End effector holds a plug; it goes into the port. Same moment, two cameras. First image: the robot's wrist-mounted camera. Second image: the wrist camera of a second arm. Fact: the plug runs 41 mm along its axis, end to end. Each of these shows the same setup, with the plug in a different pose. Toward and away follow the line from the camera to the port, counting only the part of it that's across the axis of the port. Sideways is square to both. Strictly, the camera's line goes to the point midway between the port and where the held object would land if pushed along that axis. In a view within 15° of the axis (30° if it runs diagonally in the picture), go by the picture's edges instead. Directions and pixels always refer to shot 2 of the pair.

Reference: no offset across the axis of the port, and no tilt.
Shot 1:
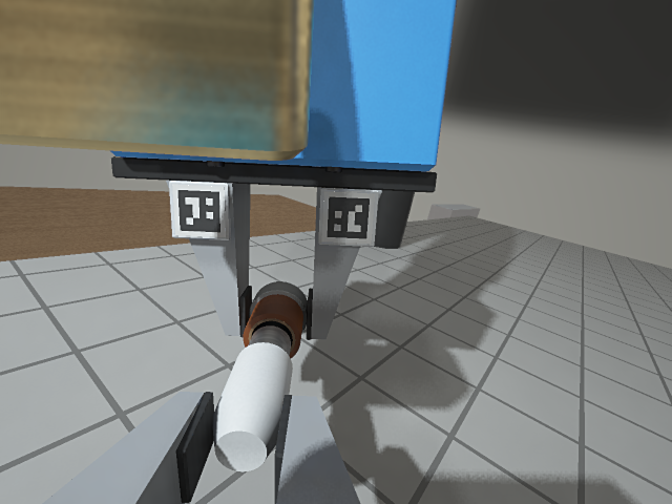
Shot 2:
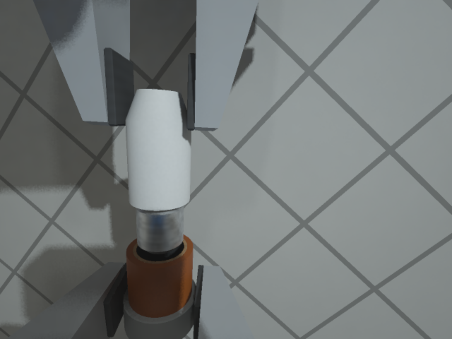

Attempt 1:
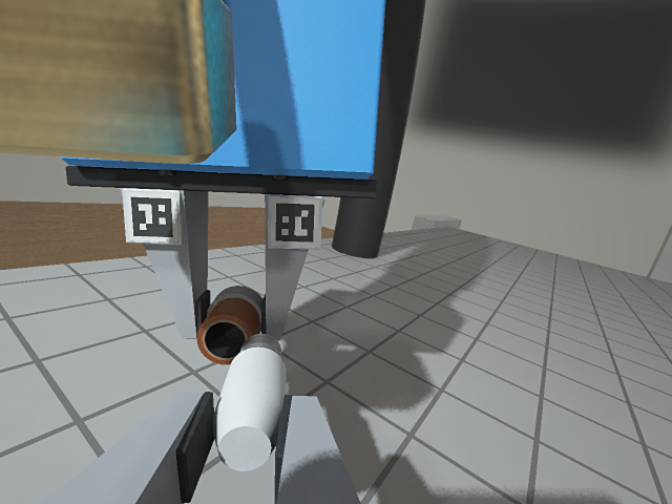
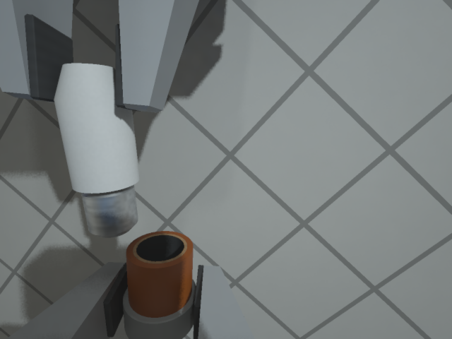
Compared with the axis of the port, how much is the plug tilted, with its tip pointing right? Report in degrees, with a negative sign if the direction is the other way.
4
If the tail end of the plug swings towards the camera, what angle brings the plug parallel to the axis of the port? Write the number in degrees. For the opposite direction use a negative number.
-2
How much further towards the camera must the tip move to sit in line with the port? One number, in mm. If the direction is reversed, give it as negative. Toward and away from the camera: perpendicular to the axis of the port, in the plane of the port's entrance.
4.4

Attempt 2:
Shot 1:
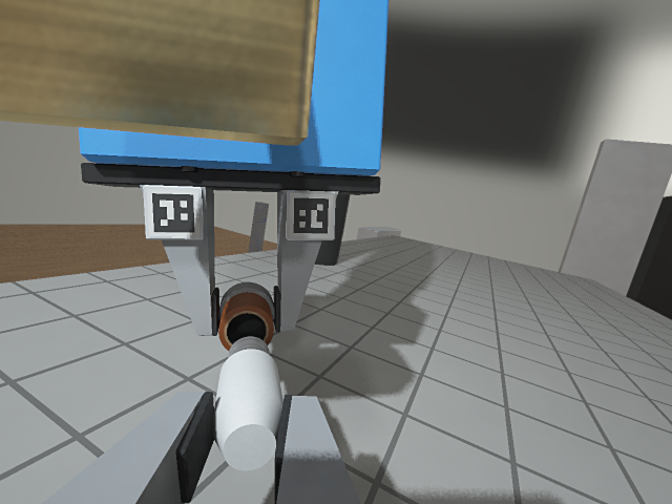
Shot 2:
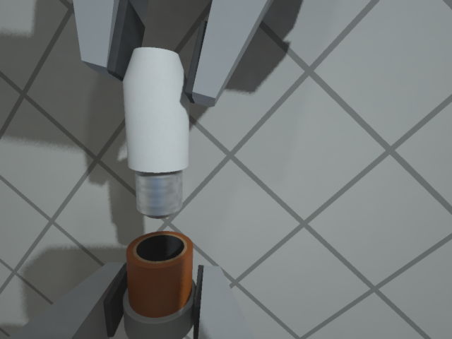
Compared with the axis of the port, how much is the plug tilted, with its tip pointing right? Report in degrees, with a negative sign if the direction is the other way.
1
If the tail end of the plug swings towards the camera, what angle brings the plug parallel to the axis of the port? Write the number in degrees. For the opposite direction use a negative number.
-2
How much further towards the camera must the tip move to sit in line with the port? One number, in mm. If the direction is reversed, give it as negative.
3.2
